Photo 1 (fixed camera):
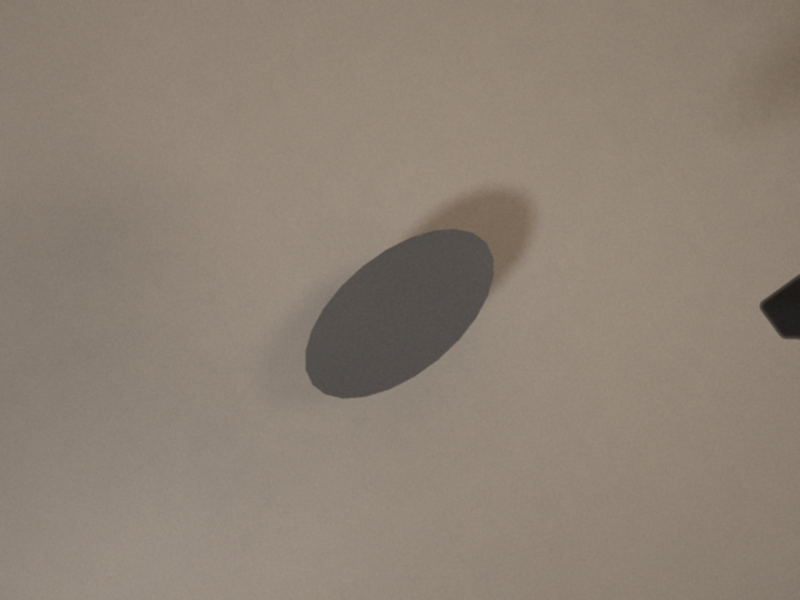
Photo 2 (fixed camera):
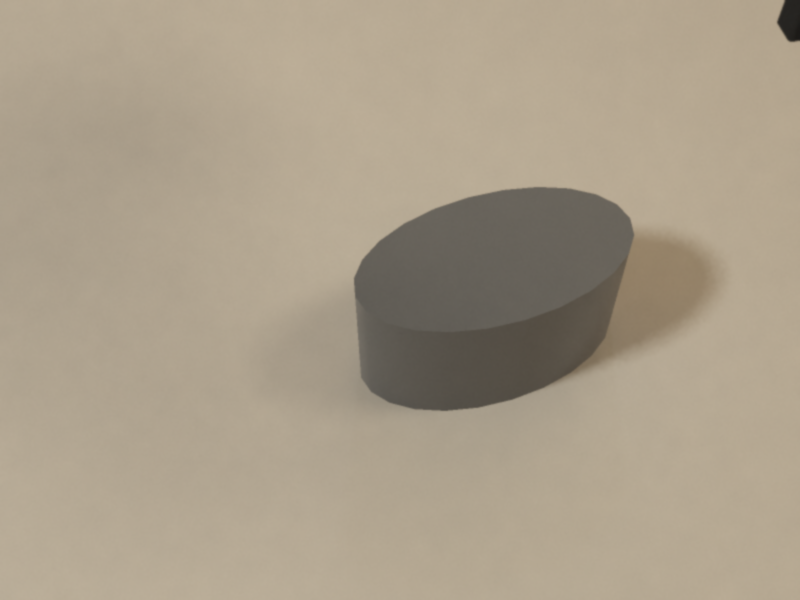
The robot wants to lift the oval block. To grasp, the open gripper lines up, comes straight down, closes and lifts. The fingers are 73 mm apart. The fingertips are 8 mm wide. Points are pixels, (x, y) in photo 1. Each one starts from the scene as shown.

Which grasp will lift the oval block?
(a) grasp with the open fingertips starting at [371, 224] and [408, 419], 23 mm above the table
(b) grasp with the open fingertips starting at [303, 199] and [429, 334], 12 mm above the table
(a)

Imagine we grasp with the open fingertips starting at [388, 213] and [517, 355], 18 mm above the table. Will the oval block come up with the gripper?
Yes.

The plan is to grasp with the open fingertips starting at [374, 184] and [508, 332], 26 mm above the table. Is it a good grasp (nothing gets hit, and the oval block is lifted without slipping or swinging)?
Yes.

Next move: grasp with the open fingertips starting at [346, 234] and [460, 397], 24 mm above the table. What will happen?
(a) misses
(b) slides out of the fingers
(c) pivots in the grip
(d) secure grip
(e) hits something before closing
d

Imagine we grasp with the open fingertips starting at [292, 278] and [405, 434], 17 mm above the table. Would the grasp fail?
No

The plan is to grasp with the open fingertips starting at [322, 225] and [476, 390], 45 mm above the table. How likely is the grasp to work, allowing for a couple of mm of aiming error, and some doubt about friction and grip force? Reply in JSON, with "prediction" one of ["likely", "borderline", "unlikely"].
{"prediction": "unlikely"}
